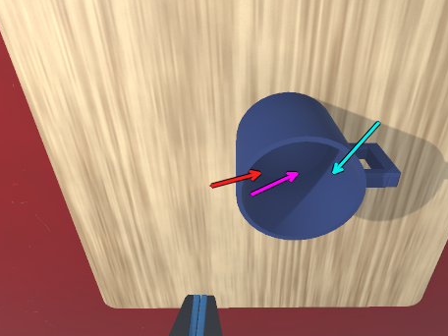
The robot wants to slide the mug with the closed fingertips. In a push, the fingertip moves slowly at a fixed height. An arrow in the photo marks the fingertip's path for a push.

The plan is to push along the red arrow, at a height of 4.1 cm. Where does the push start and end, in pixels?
From [212, 185] to [259, 173]

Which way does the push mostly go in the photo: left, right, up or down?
right

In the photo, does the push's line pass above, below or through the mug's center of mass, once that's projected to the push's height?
Through it

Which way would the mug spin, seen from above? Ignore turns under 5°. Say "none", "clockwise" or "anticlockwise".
none
